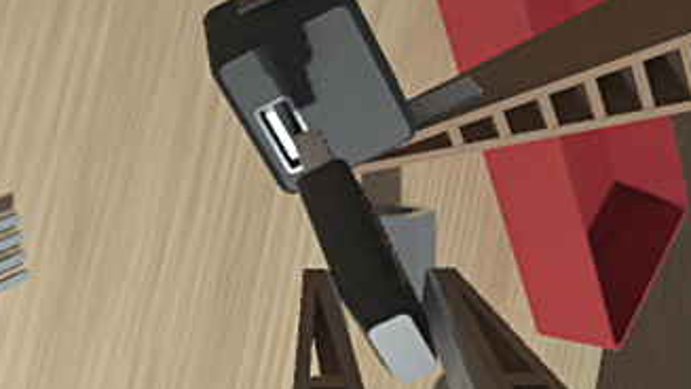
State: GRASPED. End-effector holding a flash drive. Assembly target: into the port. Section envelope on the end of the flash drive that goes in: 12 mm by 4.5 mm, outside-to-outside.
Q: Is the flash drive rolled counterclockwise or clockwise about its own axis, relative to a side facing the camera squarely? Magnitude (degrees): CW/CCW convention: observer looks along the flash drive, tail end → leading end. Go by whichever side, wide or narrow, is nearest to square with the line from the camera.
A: Counterclockwise, 5.5°
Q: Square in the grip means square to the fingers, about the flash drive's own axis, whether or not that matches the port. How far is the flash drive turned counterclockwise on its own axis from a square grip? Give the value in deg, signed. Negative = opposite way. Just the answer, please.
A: 29.3
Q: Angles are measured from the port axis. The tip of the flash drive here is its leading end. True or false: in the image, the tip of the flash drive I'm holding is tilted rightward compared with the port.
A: False
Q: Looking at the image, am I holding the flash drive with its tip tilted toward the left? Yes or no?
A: Yes
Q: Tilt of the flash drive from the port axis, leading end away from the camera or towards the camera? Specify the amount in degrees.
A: Towards, 4.7°
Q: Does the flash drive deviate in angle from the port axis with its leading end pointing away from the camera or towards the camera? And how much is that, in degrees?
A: Towards, 4.7°
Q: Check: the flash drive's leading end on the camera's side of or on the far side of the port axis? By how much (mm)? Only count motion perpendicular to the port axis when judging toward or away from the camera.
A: Camera's side, 1 mm
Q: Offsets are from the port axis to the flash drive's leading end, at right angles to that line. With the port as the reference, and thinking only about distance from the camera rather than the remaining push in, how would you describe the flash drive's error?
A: Closer to the camera than the target
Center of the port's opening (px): (288, 135)
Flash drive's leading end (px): (319, 158)
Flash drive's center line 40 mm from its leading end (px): (396, 335)
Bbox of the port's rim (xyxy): [257, 98, 319, 170]
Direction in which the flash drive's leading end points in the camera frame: [-0.11, -0.53, 0.84]
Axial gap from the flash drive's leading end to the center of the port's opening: 11 mm
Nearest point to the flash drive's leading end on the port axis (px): (297, 170)
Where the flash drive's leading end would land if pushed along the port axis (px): (309, 123)
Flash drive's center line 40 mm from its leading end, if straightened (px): (368, 322)
